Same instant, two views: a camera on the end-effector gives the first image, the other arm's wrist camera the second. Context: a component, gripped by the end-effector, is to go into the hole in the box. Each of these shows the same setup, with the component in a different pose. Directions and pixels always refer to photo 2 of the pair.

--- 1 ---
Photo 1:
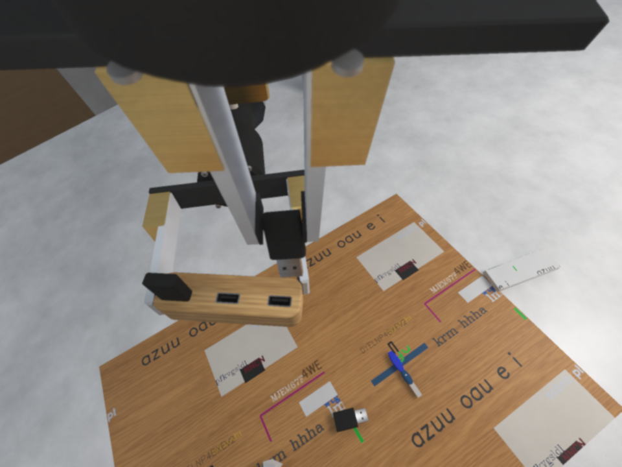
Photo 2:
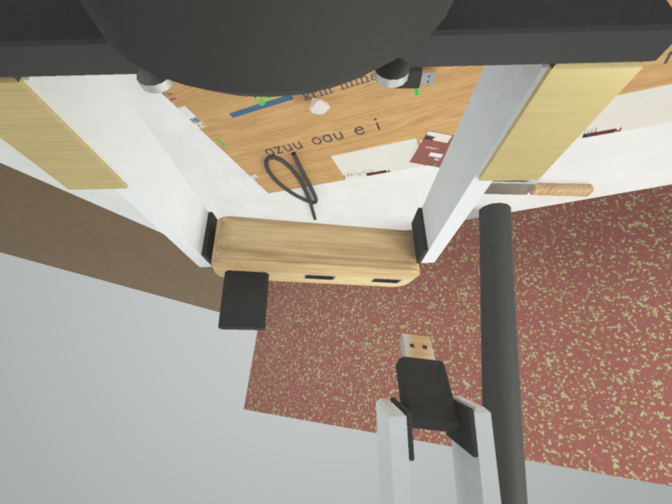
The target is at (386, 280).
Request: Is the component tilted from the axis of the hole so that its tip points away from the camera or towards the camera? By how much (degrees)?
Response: 29 deg away
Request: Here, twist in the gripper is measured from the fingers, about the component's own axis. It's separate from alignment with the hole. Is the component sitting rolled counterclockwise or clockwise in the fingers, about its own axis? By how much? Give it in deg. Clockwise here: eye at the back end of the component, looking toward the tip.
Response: 6 deg clockwise
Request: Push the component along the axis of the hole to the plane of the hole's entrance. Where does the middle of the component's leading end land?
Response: (408, 278)

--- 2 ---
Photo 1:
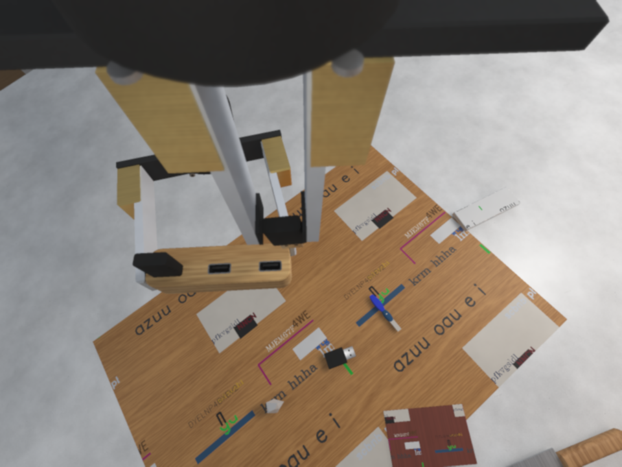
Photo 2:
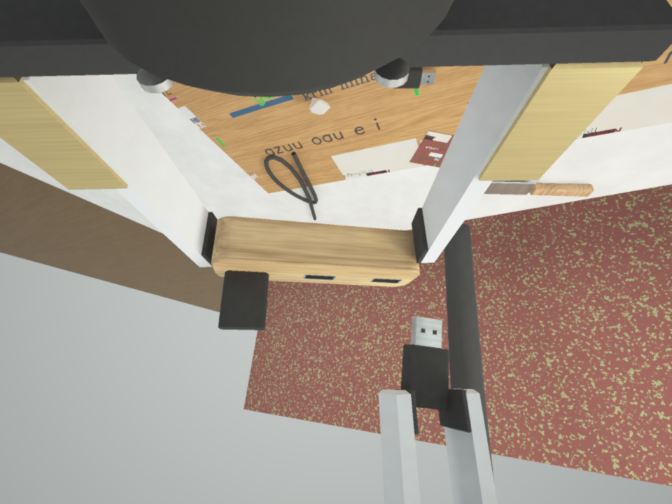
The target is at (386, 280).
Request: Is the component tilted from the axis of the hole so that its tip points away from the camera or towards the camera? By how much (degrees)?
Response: 3 deg towards
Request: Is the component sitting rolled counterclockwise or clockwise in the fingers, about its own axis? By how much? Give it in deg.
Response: 0 deg
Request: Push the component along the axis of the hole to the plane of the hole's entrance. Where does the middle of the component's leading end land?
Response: (422, 278)
